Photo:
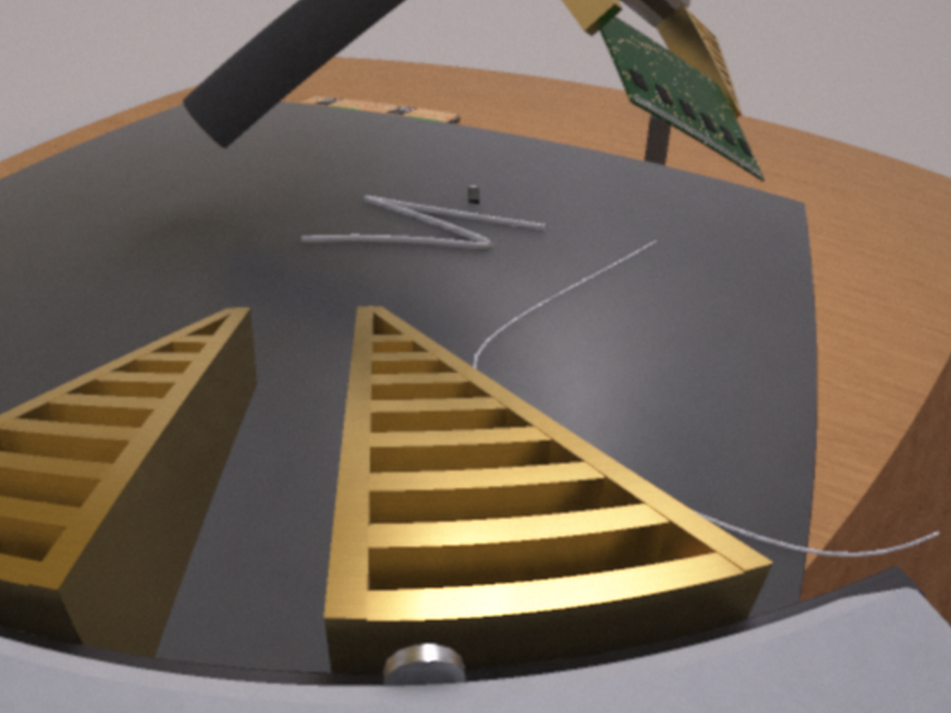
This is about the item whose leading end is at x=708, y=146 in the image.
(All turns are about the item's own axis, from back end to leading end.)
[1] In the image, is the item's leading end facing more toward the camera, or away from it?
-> toward
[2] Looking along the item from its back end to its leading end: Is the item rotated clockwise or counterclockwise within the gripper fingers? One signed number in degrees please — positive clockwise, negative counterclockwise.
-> 5.6
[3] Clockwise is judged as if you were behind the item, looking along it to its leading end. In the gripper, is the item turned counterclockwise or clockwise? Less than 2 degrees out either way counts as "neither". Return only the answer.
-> clockwise
